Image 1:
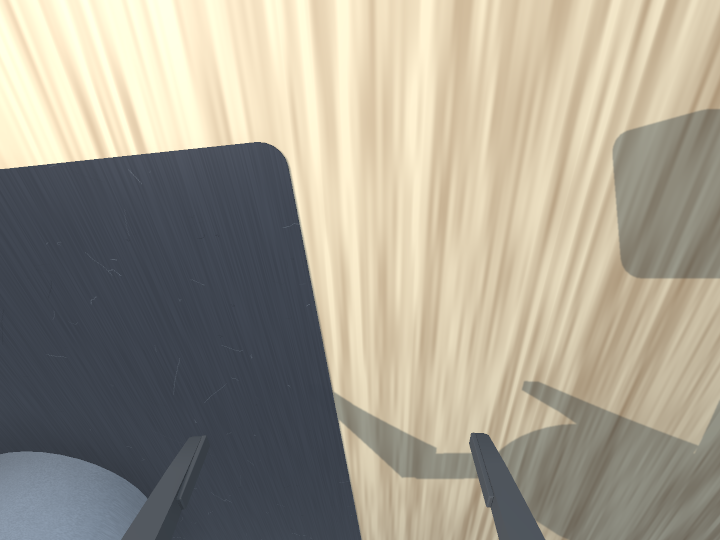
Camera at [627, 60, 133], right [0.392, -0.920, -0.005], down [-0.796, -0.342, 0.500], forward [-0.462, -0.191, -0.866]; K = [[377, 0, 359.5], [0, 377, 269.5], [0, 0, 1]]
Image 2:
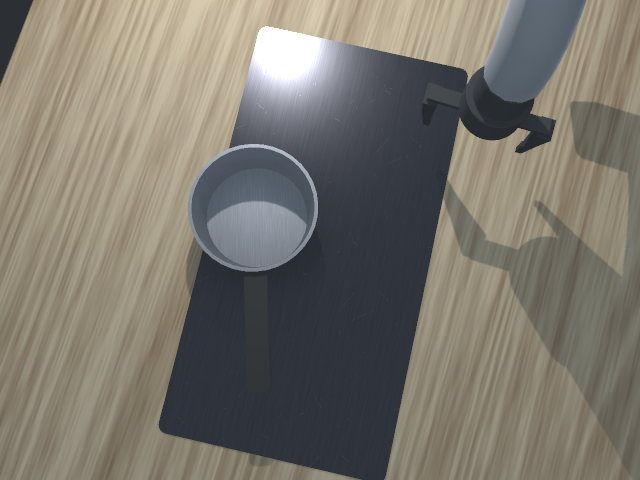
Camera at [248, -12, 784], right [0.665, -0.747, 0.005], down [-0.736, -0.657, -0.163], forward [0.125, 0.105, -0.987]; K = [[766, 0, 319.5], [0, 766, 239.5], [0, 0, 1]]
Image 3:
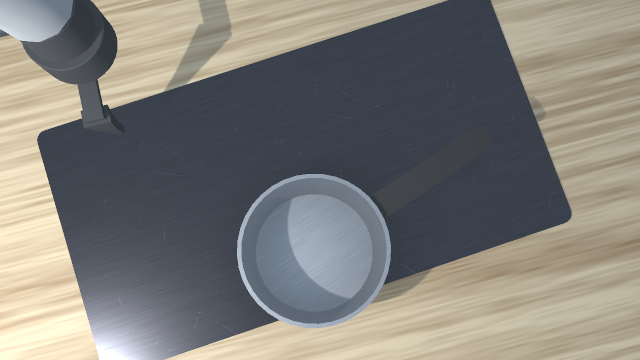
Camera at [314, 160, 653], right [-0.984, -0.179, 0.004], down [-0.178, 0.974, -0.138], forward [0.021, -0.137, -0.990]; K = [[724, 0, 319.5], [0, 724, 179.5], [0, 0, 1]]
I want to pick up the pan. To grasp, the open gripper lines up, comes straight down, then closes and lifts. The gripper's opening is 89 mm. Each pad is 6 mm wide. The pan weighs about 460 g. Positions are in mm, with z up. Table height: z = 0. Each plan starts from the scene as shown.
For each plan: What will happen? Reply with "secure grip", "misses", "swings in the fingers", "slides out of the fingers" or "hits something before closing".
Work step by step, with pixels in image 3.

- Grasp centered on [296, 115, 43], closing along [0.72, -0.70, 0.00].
Open fingertips: [317, 188] and [379, 274]
Their height above the table: 43 mm
Way in: a finger hits the pan at [384, 273].
Answer: hits something before closing

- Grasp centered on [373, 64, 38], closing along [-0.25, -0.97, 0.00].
Open fingertips: [247, 204] and [292, 111]
Their height above the table: 38 mm
Way in: clear.
Between the pads: nothing. They close 3 mm to the side of it.
Answer: misses
